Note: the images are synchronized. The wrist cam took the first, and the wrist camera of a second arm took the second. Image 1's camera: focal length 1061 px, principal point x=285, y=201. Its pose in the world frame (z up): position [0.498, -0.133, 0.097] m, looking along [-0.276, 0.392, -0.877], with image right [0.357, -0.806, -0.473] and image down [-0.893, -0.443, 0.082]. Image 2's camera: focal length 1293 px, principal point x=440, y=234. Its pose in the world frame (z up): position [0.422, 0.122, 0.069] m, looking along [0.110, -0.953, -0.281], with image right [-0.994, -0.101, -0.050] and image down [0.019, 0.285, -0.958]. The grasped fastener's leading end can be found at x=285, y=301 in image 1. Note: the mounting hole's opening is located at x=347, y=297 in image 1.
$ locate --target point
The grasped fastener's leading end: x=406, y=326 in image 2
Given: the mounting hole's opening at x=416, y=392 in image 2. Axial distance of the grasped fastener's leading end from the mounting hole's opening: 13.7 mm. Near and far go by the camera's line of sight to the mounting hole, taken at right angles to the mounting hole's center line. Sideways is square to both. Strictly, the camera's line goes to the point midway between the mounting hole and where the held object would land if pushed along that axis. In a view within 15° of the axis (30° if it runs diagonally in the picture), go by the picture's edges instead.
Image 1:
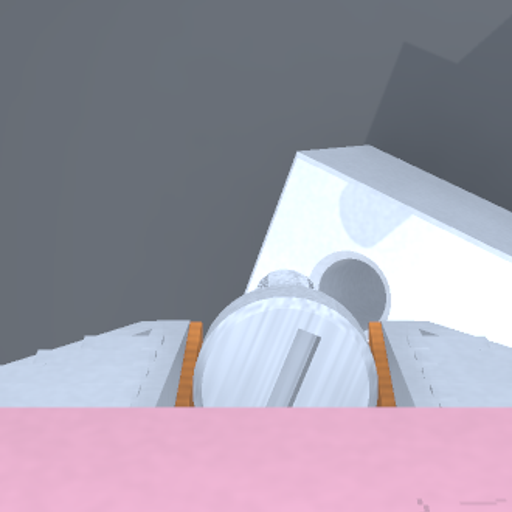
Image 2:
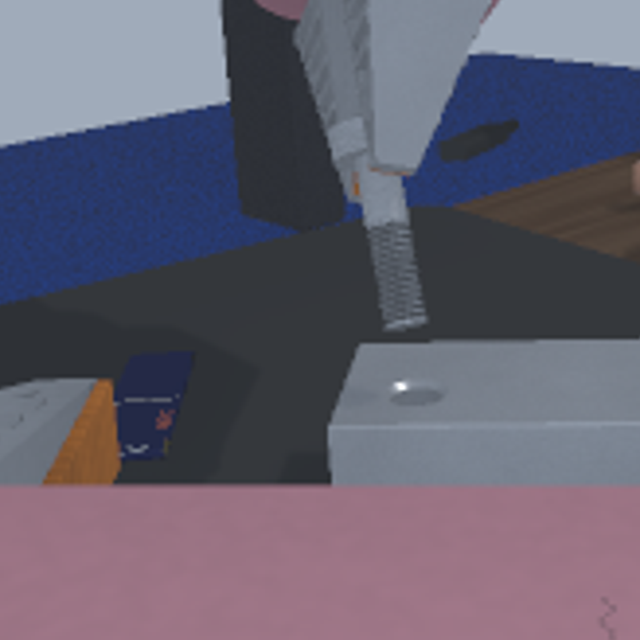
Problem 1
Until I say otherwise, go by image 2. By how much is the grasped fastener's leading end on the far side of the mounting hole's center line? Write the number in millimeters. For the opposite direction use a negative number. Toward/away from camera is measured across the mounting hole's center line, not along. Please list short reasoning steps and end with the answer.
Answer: Image 2: leading end at x=406, y=326, mounting hole at x=416, y=392
Image 1: leading end at x=285, y=301, mounting hole at x=347, y=297
Let g be the gap along the axis, d the offset away from image 2's camera, and s the offset to the right in image 2
s ≈ -1.0 mm
In image 2 it looks 11.7 mm out along the axis: 0.92 g + 0.39 d = 11.7
In image 1 it looks 7.0 mm out along the axis: 0.45 g - 0.69 d + 0.57 s = 7.0
Solving: g = 13.6 mm, d = -2.1 mm
Answer: -2.1
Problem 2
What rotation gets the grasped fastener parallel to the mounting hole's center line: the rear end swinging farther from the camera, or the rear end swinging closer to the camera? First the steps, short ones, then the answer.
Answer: If it were straight, the grasped fastener would be seen about 70° from end-on
It's seen about 97° from end-on
Its rear end leans 97 - 70 = 27° farther from the camera, so its leading end points closer to the camera
Answer: closer
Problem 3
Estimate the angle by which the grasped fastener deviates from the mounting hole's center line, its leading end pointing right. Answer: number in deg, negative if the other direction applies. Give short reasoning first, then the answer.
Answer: Leading end at x=406, y=326
20 mm back along its center line: x=386, y=216
If it were straight, that would be at x=399, y=216
The difference has a component of 14.0 px left
At about 5.7 px/mm, that's 14.0 / 5.7 = 2.5 mm
Its rear end leans asin(2.5 / 20) = 7° that way, so its leading end points right
Answer: 7
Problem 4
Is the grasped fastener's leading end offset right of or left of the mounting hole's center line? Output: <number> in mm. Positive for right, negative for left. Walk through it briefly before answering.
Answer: Leading end at x=406, y=326, mounting hole at x=416, y=392
Gap along the axis ≈ 13.7 mm
Pushed straight in, it lands at x=410, y=397
Its miss has a component of 5.6 px left
Scale that way ≈ 5.56 px/mm
Offset = 5.6 / 5.56 = 1.0 mm
Answer: -1.0
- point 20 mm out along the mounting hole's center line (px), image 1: x=271, y=326
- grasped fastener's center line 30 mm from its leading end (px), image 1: x=285, y=366
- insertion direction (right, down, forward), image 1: [0.47, -0.08, 0.88]
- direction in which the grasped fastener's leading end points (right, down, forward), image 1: [0.00, -0.10, 1.00]
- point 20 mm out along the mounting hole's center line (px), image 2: x=410, y=287
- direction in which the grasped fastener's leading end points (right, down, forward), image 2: [0.19, 0.96, -0.19]
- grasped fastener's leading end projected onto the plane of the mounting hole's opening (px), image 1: x=336, y=284
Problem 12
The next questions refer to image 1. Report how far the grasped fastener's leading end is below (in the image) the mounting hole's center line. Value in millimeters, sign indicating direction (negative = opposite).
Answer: -2.1
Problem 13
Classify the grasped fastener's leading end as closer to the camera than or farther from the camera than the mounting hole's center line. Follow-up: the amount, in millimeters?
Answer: farther, 1.0 mm
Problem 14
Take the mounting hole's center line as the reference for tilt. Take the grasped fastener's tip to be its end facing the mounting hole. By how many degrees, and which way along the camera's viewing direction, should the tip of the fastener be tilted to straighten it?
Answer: 26° toward the camera
